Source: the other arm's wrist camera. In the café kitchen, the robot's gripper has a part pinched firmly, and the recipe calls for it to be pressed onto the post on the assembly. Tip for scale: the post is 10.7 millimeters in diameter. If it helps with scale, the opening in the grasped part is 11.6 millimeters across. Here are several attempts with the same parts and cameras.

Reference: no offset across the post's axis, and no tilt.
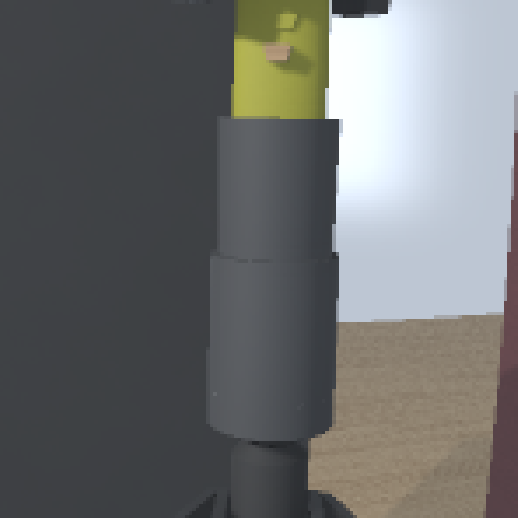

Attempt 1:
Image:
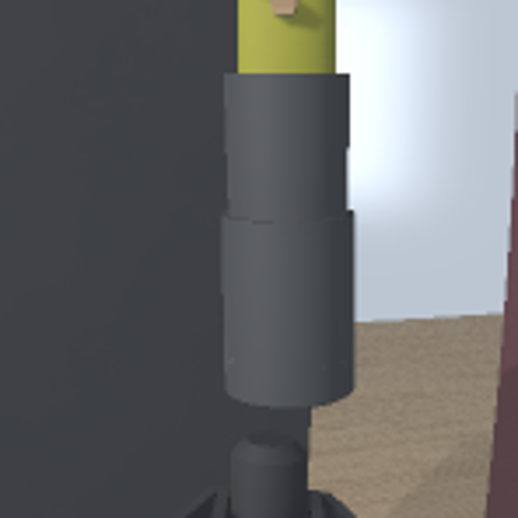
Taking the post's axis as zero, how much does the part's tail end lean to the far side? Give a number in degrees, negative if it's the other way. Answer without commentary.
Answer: -2
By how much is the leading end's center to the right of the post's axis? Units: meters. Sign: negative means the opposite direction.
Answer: +0.0025
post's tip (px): (270, 438)
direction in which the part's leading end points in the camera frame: [0.01, 1.00, 0.03]
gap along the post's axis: 0.0083 m

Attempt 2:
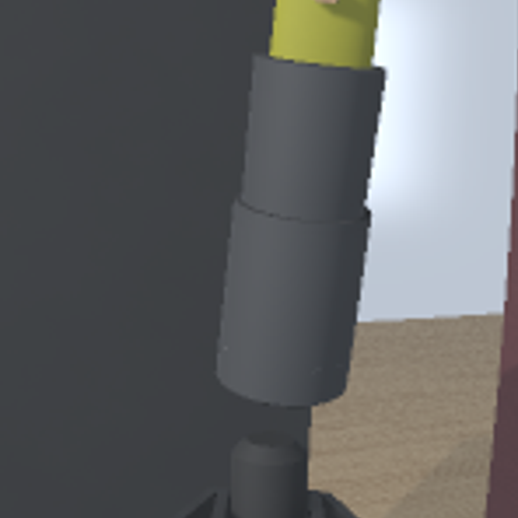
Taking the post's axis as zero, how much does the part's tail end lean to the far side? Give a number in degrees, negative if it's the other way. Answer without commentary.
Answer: -8
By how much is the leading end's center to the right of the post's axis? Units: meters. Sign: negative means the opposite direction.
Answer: +0.0013
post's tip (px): (270, 438)
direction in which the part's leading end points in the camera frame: [-0.12, 0.98, 0.14]
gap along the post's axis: 0.0102 m

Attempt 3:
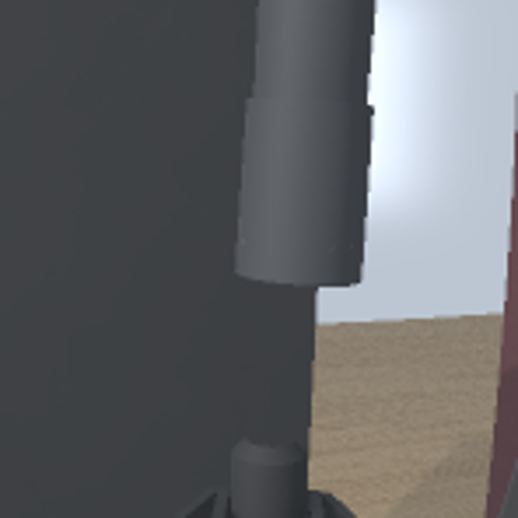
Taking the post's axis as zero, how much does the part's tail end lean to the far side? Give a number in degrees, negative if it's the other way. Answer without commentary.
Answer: +2
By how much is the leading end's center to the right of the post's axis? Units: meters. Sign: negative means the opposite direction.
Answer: +0.0032
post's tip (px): (270, 438)
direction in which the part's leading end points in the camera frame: [-0.07, 1.00, -0.03]
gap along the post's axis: 0.0230 m

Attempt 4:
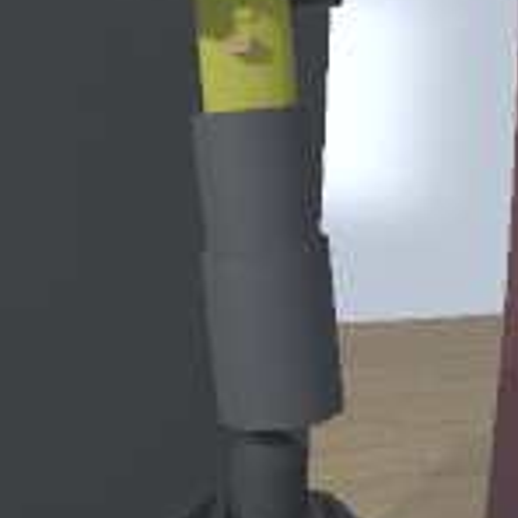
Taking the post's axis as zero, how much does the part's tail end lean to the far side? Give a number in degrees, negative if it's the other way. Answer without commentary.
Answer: 0
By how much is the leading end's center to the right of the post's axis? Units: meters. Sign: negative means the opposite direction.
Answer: +0.0015
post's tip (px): (270, 438)
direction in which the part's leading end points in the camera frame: [0.10, 1.00, 0.00]
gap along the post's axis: 0.0038 m

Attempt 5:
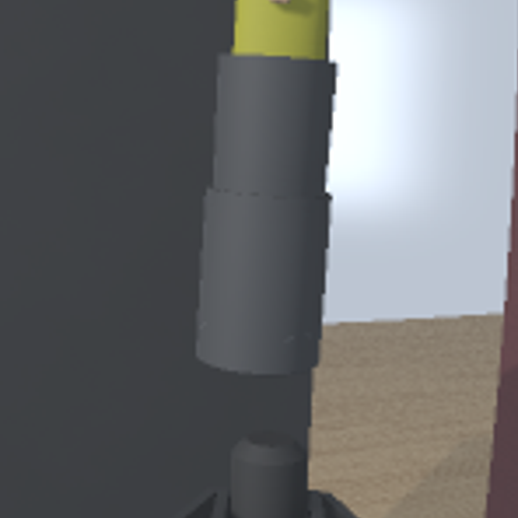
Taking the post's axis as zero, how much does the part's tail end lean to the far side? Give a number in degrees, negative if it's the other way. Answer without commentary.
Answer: 0
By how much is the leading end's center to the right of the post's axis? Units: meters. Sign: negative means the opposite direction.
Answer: -0.0021
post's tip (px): (270, 438)
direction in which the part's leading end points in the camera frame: [-0.07, 1.00, 0.01]
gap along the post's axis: 0.0106 m

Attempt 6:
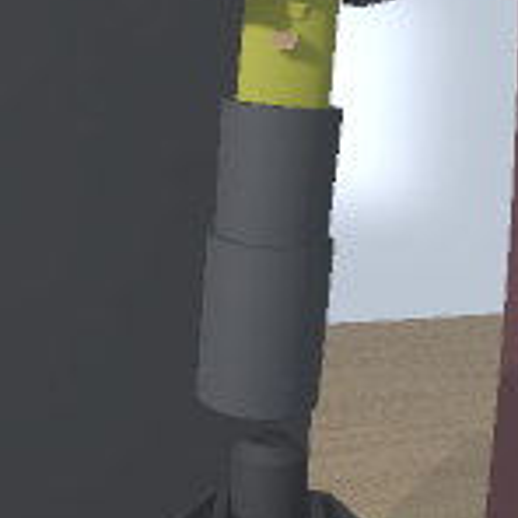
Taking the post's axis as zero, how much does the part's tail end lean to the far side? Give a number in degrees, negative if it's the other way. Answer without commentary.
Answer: -5
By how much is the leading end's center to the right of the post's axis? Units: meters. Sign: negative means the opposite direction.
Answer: -0.0020
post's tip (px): (270, 438)
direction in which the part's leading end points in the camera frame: [-0.09, 0.99, 0.09]
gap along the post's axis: 0.0046 m

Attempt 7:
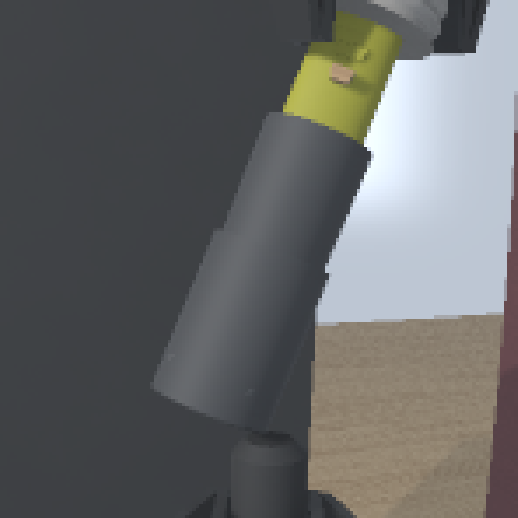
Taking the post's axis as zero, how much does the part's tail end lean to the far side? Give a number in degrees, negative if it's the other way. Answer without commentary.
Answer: +13
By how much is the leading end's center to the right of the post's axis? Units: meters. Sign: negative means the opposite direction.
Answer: -0.0087
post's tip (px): (270, 438)
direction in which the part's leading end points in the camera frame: [-0.37, 0.90, -0.22]
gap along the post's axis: 0.0036 m
